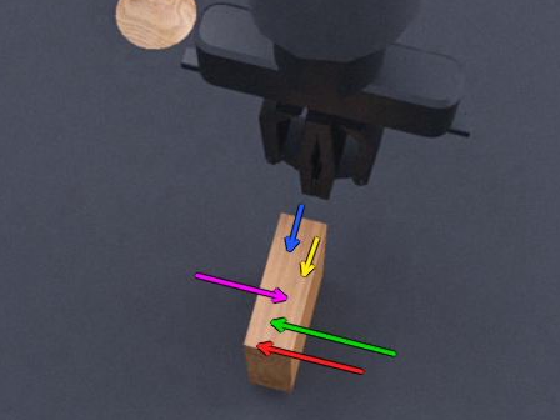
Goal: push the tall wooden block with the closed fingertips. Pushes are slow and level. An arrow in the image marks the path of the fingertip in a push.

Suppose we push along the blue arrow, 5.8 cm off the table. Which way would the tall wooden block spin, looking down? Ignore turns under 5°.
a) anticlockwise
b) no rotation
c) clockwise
b
